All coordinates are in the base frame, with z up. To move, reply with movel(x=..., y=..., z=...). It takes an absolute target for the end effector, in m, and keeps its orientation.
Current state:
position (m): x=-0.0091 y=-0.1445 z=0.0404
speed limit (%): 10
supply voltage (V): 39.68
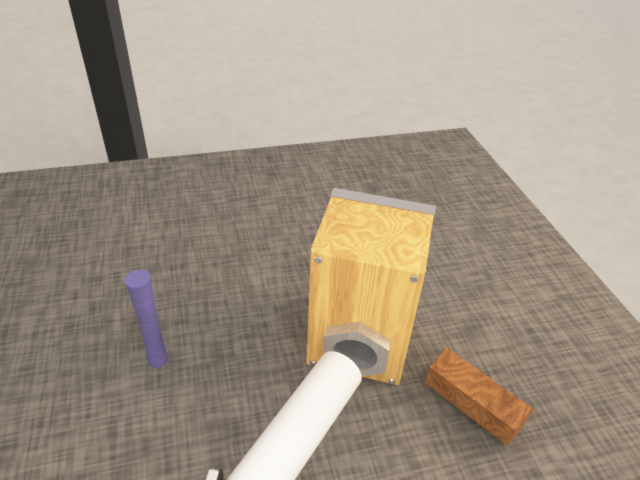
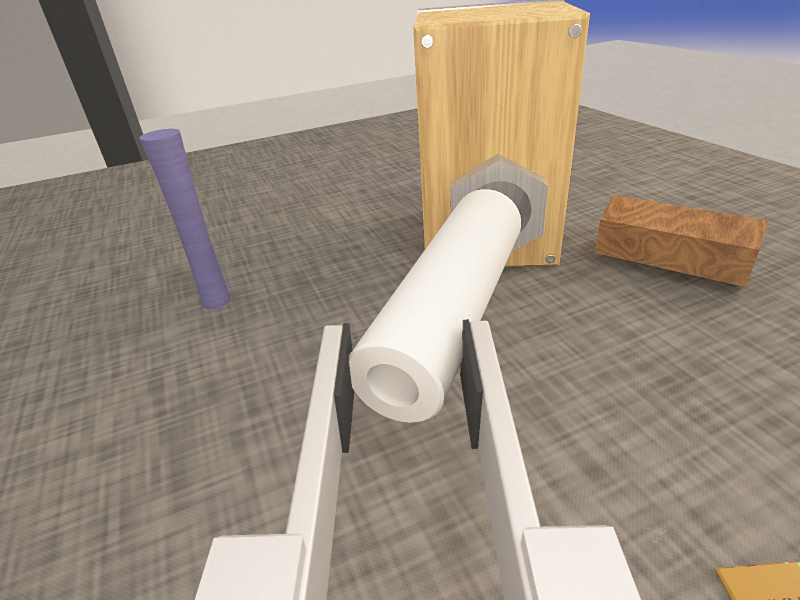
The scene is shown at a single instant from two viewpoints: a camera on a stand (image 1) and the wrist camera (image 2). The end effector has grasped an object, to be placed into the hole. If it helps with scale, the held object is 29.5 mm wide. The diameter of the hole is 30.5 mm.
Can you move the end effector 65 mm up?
movel(x=-0.0091, y=-0.1445, z=0.1054)
